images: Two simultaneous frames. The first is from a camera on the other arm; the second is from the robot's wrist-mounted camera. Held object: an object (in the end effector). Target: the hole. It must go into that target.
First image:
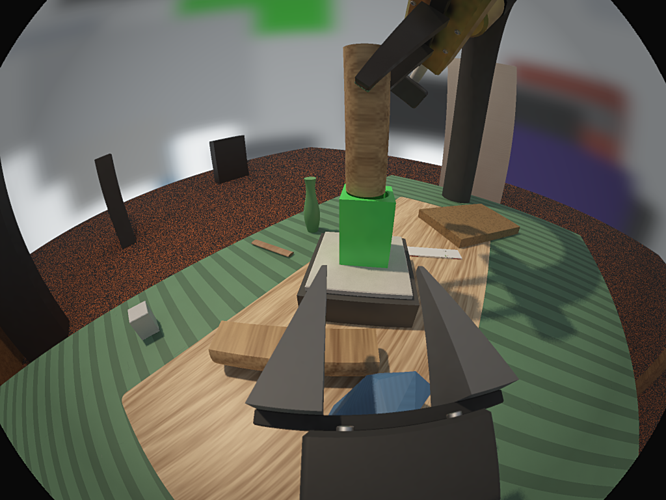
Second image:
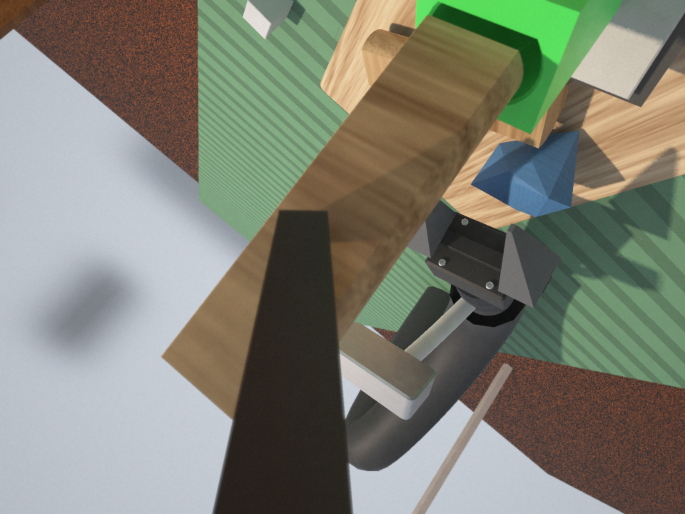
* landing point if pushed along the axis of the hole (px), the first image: [365, 191]
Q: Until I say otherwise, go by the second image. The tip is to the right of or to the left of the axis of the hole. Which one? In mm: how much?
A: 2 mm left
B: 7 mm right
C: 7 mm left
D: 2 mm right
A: A
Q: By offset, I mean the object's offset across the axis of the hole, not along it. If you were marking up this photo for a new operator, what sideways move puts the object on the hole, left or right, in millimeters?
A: Right, 2 mm
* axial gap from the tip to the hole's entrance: 3 mm
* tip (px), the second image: [468, 57]
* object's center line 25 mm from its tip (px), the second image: [422, 120]
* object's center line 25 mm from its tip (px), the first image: [366, 161]
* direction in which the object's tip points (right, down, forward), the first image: [0.04, 0.80, 0.59]
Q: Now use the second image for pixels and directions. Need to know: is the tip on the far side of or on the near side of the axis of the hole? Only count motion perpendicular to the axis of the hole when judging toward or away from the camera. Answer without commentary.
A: far side
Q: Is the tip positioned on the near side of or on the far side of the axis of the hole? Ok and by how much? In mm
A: far side, 1 mm
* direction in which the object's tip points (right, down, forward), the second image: [0.58, -0.80, 0.16]
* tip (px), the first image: [365, 189]
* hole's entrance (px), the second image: [479, 54]
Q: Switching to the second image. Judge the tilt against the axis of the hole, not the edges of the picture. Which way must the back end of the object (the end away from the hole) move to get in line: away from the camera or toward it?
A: Toward it
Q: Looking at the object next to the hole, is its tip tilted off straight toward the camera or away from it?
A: Its tip is tilted off toward the camera.
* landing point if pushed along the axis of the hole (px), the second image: [472, 52]
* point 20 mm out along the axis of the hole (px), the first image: [368, 169]
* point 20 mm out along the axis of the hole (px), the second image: [443, 99]
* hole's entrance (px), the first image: [367, 191]
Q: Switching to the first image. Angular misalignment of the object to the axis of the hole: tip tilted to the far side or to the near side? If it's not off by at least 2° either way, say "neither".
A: far side
